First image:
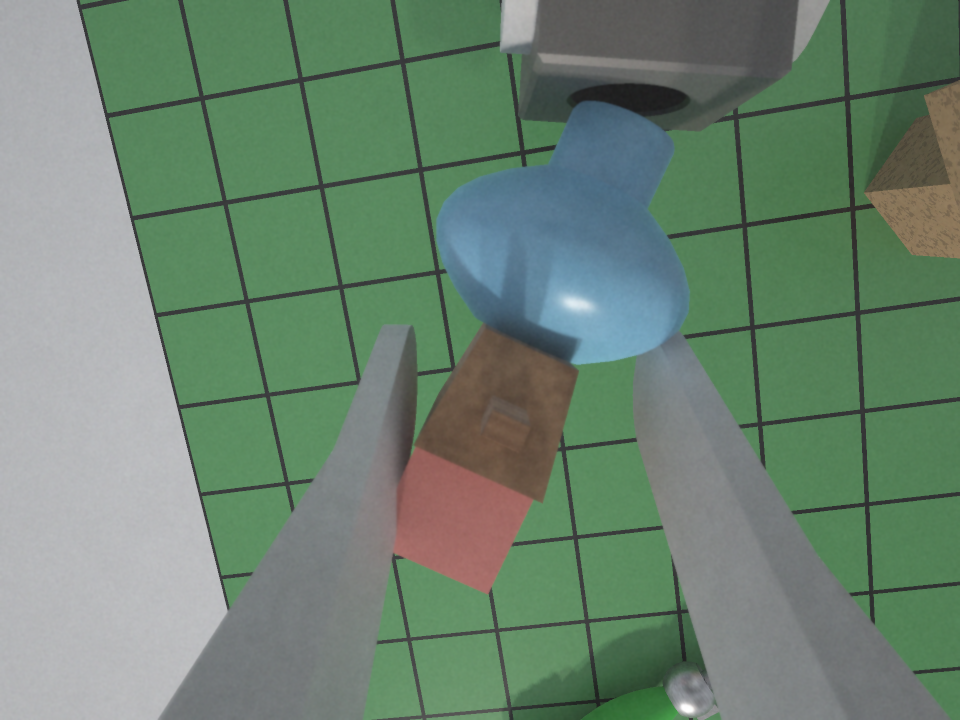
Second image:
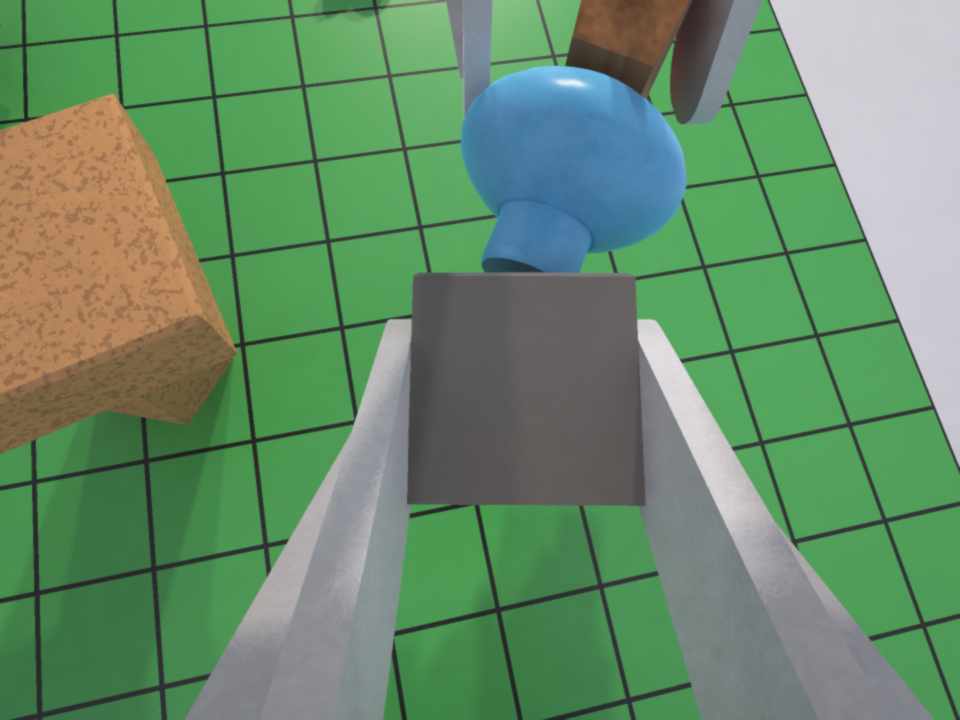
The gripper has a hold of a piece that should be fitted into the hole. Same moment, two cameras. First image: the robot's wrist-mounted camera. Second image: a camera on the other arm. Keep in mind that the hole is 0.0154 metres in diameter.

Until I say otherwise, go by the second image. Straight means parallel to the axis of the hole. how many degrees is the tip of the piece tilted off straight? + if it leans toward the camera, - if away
+2°

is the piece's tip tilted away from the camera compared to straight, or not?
no

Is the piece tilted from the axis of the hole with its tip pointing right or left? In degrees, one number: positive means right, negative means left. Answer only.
-21

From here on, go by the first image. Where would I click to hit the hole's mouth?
[627, 101]

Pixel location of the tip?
[625, 127]

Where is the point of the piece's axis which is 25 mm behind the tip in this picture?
[547, 293]

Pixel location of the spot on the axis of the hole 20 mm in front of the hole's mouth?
[615, 249]

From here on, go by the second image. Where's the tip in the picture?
[524, 280]

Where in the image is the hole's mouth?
[524, 301]

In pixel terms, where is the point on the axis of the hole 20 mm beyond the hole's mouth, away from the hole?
[523, 182]

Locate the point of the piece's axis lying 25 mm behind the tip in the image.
[578, 145]

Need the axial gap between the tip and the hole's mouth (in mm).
3.4

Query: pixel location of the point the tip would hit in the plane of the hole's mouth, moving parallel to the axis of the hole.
[524, 301]

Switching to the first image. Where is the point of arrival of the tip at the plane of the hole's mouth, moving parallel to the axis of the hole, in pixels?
[627, 101]
